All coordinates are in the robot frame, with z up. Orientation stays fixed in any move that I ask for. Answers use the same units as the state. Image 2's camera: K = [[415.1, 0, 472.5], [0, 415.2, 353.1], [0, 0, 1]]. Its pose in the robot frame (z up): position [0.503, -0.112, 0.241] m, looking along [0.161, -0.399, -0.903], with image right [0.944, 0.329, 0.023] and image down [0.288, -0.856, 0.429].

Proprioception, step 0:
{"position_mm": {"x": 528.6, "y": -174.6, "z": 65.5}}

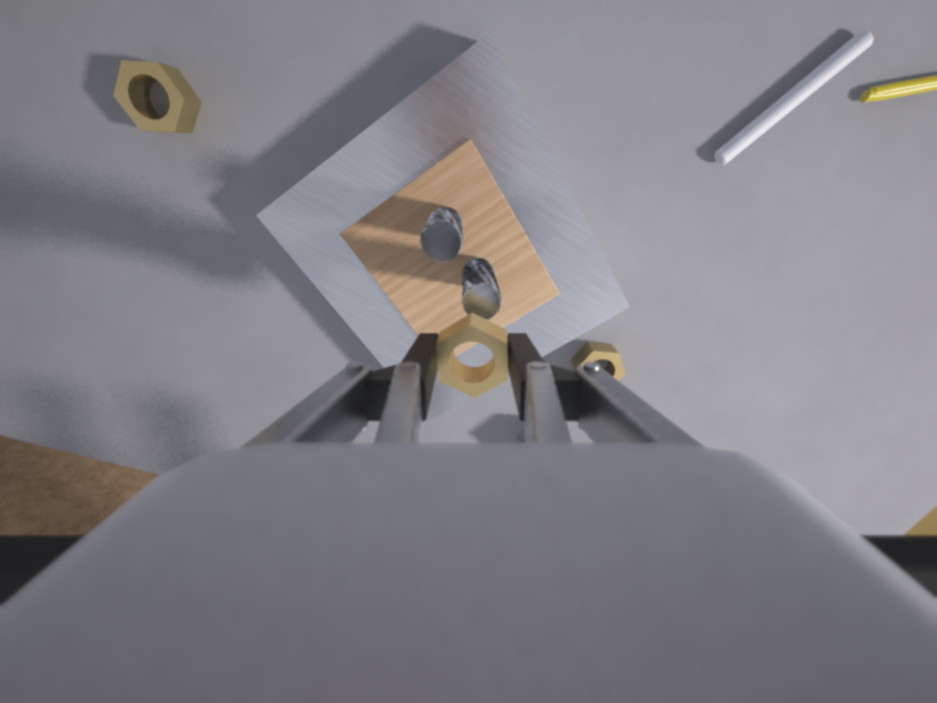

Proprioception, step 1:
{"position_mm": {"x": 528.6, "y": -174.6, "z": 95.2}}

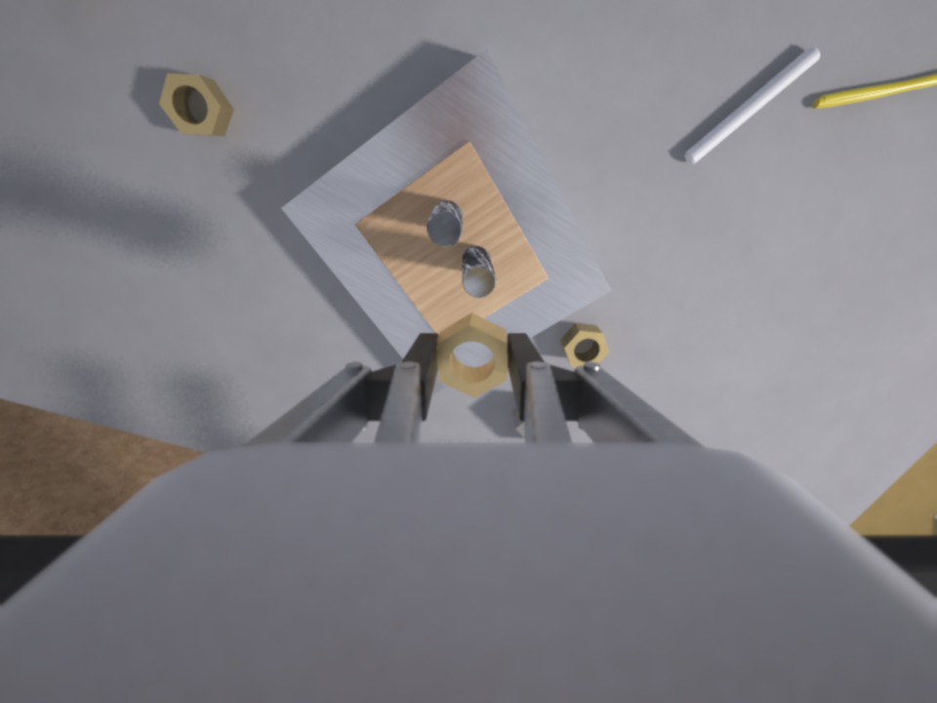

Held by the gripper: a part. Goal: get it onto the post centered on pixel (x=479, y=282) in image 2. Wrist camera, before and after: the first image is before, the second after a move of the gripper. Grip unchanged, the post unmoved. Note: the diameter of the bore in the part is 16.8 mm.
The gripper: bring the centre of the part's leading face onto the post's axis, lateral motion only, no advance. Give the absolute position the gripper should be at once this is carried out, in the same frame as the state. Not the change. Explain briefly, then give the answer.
Now at {"x": 528.6, "y": -174.6, "z": 95.2}
Move by {"x": -2.2, "y": 16.4, "z": 0.0}
x: 528.6 - 2.2 = 526.4
y: -174.6 + 16.4 = -158.2
z: 95.2 + 0.0 = 95.2
Final answer: {"x": 526.4, "y": -158.2, "z": 95.2}
